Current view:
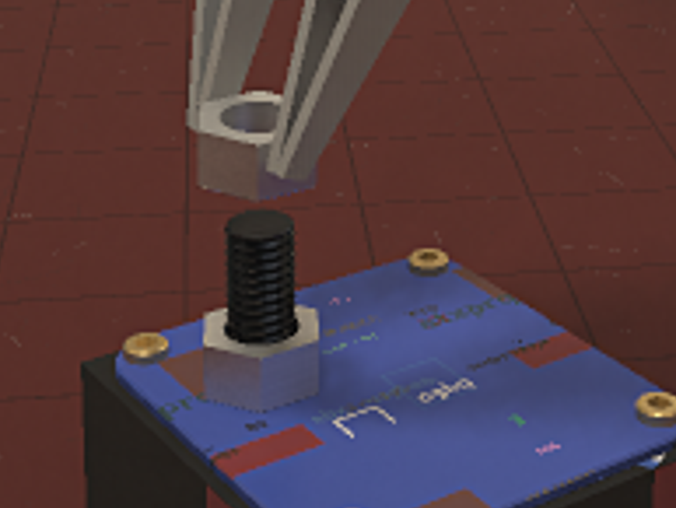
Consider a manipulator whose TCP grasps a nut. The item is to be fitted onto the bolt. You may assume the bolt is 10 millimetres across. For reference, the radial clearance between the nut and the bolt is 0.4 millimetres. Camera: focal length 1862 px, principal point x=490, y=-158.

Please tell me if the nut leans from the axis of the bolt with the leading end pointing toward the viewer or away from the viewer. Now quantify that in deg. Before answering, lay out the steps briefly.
If it were straight, the nut would be seen about 67° from end-on
It's seen about 64° from end-on
Its top leans 67 - 64 = 3° toward the viewer, so its leading end points away from the viewer
Answer: Away, 3°

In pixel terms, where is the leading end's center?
x=257, y=173

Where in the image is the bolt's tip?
x=259, y=222

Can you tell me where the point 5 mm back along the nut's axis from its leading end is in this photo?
x=258, y=140

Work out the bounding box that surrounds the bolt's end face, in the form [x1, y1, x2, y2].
[225, 208, 294, 237]

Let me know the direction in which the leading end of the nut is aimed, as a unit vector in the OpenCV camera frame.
[-0.05, 0.96, 0.26]

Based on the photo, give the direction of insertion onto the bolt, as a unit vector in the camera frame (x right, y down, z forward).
[-0.01, 0.98, 0.22]

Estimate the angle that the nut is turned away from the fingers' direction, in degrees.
21°

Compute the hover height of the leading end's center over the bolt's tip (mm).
7.4 mm

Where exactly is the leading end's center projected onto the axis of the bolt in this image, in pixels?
x=259, y=172

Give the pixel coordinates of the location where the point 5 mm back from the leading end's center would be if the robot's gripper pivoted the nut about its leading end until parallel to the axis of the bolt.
x=257, y=139

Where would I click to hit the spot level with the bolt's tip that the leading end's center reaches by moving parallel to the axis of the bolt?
x=258, y=223
